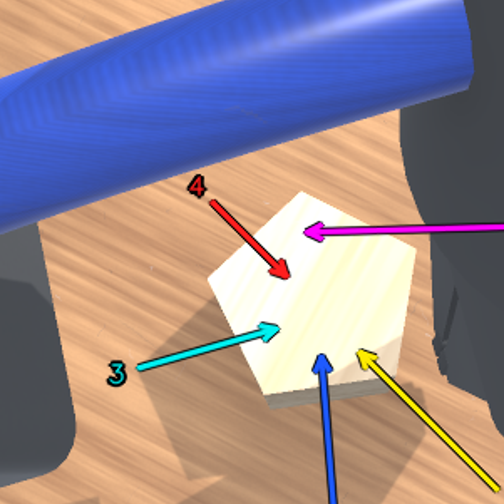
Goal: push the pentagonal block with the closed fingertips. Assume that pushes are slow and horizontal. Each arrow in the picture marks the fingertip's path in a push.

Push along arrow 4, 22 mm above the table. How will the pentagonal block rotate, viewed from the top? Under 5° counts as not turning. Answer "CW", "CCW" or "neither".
neither
